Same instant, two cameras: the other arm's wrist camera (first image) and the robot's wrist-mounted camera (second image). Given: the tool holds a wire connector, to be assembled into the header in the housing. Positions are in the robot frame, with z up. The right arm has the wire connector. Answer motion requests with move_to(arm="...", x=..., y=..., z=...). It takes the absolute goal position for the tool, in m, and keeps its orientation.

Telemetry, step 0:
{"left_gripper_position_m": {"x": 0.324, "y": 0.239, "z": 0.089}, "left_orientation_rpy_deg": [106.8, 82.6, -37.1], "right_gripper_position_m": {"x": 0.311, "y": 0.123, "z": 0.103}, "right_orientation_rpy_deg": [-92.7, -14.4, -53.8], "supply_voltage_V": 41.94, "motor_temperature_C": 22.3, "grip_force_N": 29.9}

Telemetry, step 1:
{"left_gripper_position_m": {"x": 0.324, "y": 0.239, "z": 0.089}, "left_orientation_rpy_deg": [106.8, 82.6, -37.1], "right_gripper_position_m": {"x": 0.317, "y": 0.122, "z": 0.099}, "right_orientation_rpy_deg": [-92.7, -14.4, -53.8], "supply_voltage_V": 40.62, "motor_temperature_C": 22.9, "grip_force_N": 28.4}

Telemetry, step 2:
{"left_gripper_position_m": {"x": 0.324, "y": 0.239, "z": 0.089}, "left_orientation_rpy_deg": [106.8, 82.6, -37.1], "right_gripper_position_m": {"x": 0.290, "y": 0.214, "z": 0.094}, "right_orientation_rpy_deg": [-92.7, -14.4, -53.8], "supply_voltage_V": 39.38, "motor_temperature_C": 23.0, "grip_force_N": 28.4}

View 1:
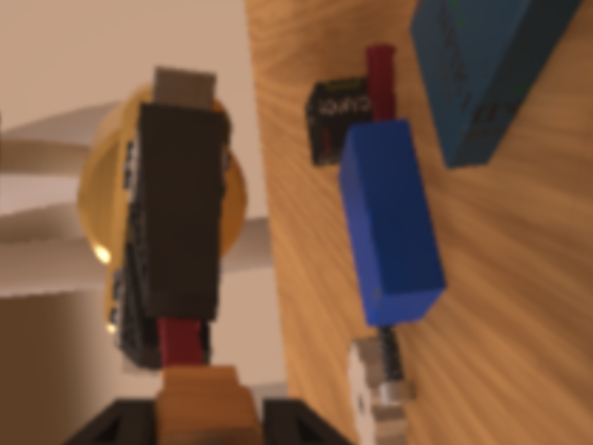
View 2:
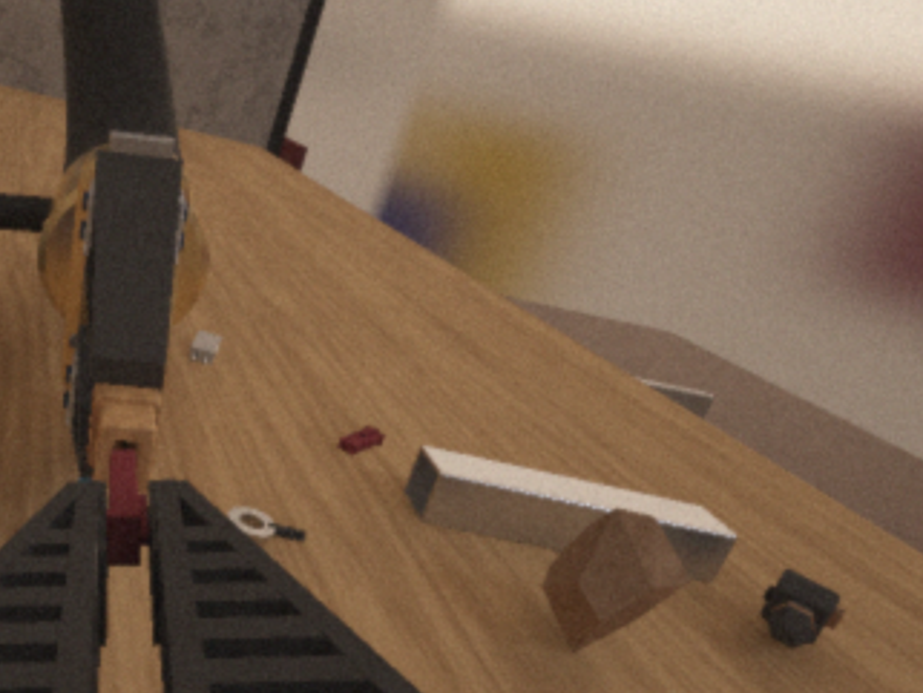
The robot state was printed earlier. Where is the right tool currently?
{"x": 0.290, "y": 0.214, "z": 0.094}
